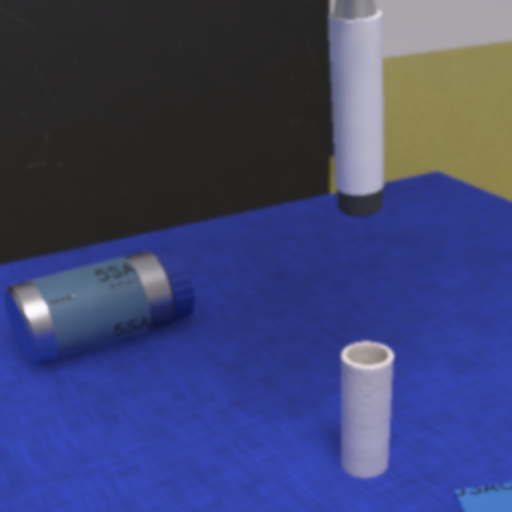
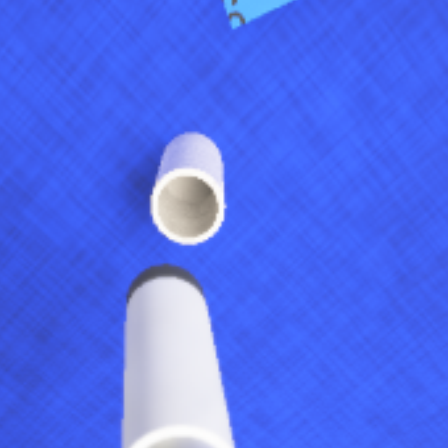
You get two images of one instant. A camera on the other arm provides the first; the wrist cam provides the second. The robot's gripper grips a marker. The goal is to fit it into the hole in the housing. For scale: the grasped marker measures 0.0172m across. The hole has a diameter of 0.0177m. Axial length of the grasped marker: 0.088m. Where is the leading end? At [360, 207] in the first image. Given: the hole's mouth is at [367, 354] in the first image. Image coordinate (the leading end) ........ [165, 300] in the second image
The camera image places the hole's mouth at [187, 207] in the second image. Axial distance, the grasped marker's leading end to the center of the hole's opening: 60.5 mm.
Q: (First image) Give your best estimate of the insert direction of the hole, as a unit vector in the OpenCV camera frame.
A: [0.01, 0.83, 0.56]
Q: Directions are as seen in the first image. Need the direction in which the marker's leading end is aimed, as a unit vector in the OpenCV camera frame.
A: [0.05, 0.78, 0.62]
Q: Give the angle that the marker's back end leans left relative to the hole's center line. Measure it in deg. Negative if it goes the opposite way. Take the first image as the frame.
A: 2
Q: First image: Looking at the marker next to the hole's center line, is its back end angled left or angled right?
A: Left
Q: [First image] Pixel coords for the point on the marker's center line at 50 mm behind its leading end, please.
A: [356, 67]
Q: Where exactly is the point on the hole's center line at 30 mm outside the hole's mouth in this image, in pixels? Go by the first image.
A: [369, 287]
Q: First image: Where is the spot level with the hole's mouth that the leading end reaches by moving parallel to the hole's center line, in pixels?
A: [357, 349]
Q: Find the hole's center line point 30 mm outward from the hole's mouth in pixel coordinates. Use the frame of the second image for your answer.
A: [184, 238]
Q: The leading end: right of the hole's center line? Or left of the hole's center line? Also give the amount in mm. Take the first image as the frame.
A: Left, 4 mm
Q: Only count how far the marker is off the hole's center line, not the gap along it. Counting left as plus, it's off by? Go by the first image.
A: 4 mm
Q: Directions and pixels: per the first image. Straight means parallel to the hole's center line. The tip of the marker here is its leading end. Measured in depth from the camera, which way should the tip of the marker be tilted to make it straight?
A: Toward the camera
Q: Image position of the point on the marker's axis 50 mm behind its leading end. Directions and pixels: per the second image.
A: [175, 418]
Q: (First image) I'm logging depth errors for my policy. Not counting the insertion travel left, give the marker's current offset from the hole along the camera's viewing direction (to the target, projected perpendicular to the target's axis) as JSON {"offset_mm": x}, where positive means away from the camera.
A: {"offset_mm": 4}
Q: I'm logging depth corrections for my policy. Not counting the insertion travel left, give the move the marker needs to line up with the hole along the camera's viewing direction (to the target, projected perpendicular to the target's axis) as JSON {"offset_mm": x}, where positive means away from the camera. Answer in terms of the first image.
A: {"offset_mm": -4}
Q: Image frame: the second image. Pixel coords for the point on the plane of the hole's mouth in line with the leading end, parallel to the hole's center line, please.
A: [176, 223]
